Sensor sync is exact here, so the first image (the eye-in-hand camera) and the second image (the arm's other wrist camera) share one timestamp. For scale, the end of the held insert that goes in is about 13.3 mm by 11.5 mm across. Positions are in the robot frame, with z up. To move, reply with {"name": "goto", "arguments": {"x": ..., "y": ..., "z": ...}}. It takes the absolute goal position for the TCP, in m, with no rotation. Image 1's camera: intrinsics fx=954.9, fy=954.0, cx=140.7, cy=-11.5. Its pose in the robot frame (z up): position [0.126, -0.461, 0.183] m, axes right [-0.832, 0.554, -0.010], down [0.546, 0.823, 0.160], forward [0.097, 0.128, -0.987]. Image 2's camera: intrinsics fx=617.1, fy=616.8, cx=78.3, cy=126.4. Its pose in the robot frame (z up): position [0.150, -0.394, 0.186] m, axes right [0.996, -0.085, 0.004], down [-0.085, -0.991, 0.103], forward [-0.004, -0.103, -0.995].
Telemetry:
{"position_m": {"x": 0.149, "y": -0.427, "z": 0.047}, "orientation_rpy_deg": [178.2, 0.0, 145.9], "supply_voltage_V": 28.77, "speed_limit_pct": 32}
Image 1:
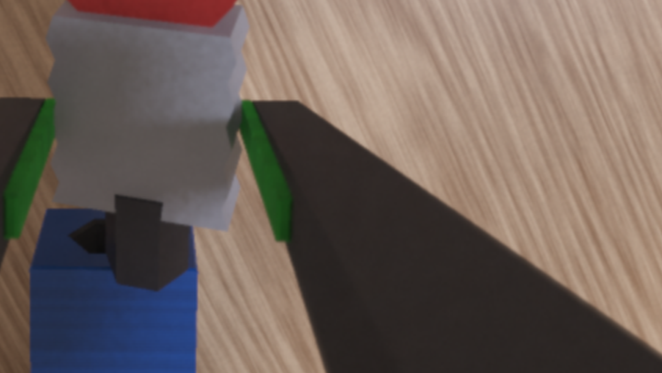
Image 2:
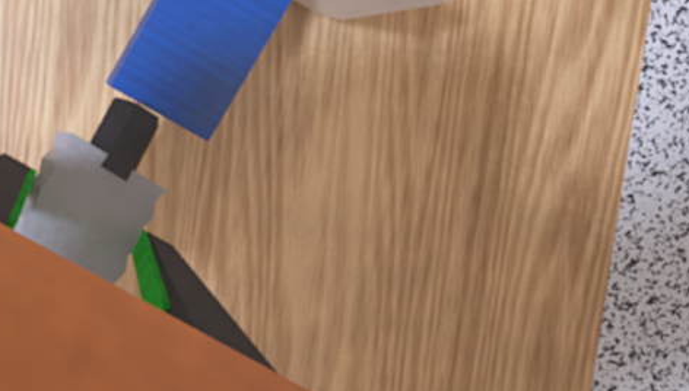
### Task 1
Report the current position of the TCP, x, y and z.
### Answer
{"x": 0.149, "y": -0.427, "z": 0.047}
